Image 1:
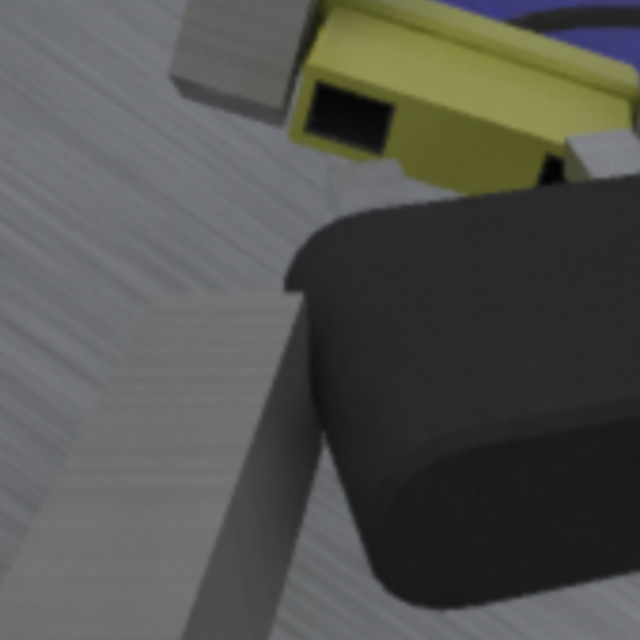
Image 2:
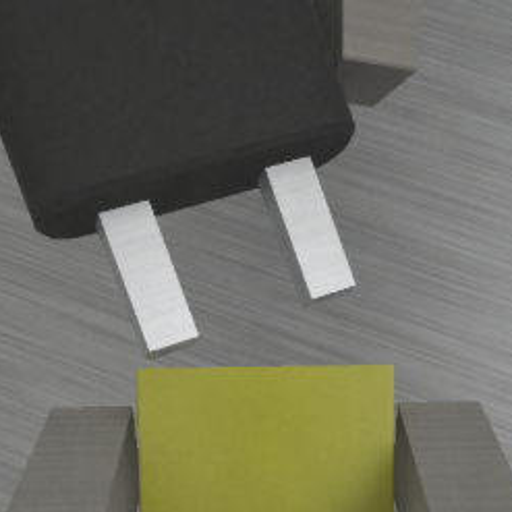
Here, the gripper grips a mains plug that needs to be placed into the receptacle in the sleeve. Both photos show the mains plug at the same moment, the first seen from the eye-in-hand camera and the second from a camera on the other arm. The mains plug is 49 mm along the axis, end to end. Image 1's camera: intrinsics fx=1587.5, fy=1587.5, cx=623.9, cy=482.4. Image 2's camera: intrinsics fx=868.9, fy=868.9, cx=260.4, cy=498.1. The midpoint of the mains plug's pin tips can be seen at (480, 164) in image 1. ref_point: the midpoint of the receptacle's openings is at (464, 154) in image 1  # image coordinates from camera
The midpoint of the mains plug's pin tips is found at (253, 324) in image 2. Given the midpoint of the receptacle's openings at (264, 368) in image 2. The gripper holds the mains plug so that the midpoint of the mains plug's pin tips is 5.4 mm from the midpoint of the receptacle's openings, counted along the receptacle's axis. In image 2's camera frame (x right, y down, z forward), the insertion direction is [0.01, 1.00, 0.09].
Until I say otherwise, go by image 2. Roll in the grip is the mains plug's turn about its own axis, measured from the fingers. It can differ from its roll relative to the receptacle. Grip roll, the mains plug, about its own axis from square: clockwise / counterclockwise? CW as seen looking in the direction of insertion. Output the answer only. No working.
clockwise

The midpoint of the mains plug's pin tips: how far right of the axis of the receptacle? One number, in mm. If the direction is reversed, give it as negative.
-1.3

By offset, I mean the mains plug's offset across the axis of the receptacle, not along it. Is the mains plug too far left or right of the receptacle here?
left

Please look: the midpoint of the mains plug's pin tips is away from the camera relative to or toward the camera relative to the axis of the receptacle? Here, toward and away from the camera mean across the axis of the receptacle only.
toward

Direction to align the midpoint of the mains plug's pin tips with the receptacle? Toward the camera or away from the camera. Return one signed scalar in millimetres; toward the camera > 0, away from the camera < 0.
-1.6

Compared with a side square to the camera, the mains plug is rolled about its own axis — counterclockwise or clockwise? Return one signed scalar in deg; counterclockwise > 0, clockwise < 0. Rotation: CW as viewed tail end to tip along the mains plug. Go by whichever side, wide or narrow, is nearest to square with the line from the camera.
20

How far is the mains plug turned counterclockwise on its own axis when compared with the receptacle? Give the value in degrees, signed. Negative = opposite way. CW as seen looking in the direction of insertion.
18

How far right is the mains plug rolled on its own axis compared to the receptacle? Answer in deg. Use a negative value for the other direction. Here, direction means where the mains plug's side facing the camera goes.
18
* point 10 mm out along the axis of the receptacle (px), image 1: (458, 195)
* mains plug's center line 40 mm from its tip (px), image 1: (632, 418)
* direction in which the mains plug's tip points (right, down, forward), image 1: [-0.34, -0.60, 0.72]
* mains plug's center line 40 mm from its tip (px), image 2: (141, 16)
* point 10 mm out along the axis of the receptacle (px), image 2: (263, 289)
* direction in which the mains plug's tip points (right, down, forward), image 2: [0.35, 0.94, 0.06]
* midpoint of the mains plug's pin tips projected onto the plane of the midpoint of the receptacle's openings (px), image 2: (254, 367)
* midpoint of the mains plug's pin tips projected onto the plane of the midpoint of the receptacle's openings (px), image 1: (482, 143)

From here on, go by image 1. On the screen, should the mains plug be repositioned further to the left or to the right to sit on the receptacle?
It should be repositioned further to the left.

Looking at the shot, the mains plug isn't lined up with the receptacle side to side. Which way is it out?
Right
